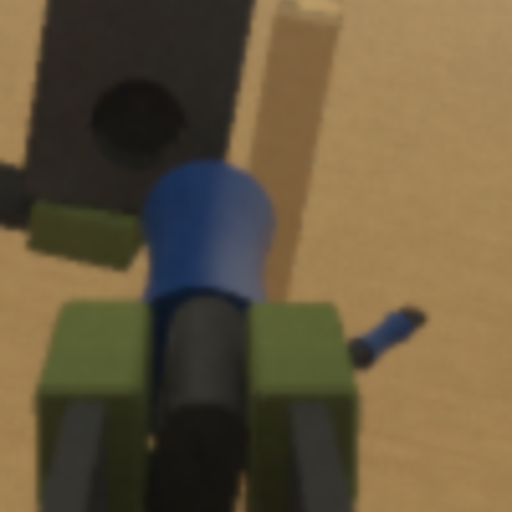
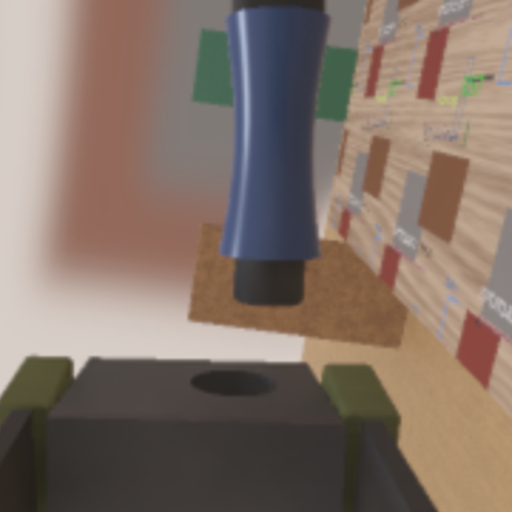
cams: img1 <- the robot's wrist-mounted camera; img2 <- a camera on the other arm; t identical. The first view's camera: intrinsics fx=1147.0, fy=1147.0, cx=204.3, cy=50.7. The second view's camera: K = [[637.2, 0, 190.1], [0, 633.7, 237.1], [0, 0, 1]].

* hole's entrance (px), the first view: (138, 125)
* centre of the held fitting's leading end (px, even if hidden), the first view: (209, 203)
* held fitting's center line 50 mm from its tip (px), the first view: (199, 401)
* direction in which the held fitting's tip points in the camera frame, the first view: [0.02, -0.21, 0.98]
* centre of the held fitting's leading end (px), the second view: (268, 300)
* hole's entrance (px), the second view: (234, 382)
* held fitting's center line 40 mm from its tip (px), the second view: (276, 50)
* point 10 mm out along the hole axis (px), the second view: (235, 315)
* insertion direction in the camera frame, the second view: [-0.02, 1.00, 0.07]
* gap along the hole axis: 10.5 mm
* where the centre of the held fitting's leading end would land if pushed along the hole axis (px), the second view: (266, 363)
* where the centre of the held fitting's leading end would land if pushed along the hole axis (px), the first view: (209, 177)
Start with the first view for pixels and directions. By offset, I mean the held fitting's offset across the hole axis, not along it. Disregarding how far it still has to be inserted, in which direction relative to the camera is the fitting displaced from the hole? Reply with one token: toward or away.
away
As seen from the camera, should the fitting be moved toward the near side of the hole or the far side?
near
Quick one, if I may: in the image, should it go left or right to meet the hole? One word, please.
left
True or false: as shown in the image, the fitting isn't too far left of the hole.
True
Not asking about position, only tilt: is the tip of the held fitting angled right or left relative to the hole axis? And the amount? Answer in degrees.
right, 1°
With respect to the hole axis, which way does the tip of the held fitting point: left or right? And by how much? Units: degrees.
right, 1°
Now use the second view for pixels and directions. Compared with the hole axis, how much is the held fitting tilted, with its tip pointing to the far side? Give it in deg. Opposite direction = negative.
1
